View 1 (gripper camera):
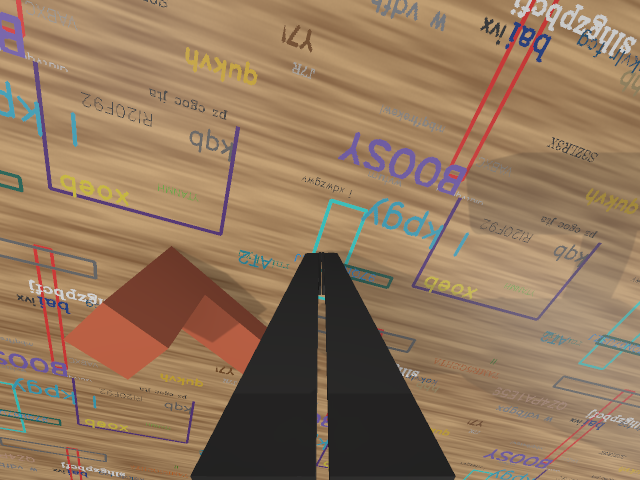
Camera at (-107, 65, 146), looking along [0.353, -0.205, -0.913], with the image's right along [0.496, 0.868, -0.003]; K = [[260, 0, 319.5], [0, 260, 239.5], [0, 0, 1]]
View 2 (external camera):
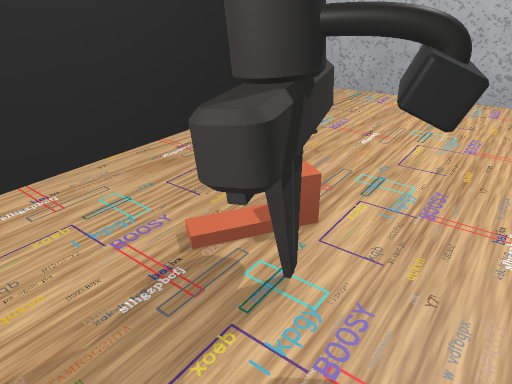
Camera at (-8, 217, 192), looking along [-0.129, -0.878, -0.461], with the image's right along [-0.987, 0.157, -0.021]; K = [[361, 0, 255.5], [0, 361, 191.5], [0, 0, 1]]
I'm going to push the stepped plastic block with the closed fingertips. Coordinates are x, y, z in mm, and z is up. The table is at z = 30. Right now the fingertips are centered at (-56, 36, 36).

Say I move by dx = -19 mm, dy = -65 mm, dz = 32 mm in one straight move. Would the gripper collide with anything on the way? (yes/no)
yes

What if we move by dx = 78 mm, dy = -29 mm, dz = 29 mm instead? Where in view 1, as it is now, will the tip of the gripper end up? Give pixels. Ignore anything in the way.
(348, 426)
